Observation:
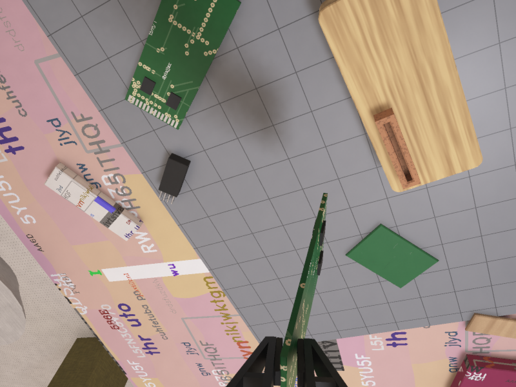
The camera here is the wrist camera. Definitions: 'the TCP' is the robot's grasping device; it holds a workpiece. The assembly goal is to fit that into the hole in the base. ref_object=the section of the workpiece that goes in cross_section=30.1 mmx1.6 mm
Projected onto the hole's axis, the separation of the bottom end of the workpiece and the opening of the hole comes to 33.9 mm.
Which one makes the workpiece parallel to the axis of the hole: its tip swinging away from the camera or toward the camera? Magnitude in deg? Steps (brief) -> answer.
Tip at [323, 225]
50 mm back along its center line: [298, 329]
If it were straight, that would be at [321, 336]
The difference has a component of 6.1 px toward the camera
At about 2.3 px/mm, that's 6.1 / 2.3 = 2.7 mm
Its back end leans asin(2.7 / 50) = 3° that way, so its tip points away from the camera
=> Toward, 3 degrees

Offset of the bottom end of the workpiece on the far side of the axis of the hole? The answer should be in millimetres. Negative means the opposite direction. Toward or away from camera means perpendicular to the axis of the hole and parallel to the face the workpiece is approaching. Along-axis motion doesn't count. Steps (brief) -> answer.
Tip at [323, 225], hole at [398, 153]
Gap along the axis ≈ 33.9 mm
Pushed straight in, it lands at [324, 178]
Its miss has a component of 14.4 px away from the camera
Scale that way ≈ 1.94 px/mm
Offset = 14.4 / 1.94 = 7.4 mm
=> 7.4

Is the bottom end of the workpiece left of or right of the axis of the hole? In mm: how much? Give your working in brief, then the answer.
Tip at [323, 225], hole at [398, 153]
Gap along the axis ≈ 33.9 mm
Pushed straight in, it lands at [324, 178]
Its miss has a component of 77.4 px left
Scale that way ≈ 2.33 px/mm
Offset = 77.4 / 2.33 = 33.2 mm
=> Left, 33.2 mm

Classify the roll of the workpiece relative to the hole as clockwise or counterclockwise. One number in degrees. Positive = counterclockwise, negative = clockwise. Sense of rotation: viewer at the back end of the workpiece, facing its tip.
-27
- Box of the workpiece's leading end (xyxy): [318, 192, 327, 254]
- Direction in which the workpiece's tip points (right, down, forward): [0.28, -0.53, 0.80]
